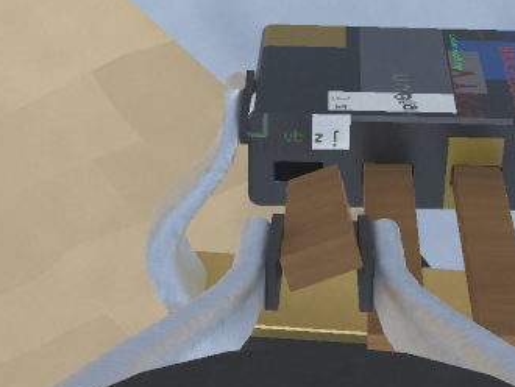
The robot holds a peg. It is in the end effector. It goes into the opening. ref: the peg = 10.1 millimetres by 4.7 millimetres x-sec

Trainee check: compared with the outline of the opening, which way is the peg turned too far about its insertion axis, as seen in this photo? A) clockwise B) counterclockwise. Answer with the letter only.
B
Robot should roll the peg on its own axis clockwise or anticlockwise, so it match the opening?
clockwise
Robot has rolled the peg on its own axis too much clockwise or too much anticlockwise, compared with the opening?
anticlockwise
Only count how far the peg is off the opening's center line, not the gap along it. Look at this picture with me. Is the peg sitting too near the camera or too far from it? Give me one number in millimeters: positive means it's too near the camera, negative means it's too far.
+7.3 mm
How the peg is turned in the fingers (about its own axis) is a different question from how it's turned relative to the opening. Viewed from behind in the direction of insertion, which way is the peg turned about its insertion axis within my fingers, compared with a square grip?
Anticlockwise
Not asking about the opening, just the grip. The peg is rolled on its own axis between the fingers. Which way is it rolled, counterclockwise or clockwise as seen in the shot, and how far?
Counterclockwise, 20°
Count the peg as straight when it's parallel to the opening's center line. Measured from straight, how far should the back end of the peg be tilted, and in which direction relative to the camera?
26°, away from the camera
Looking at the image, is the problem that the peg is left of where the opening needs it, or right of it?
It's right of it.
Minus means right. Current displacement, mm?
-3.8 mm
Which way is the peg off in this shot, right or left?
It's off to the right.
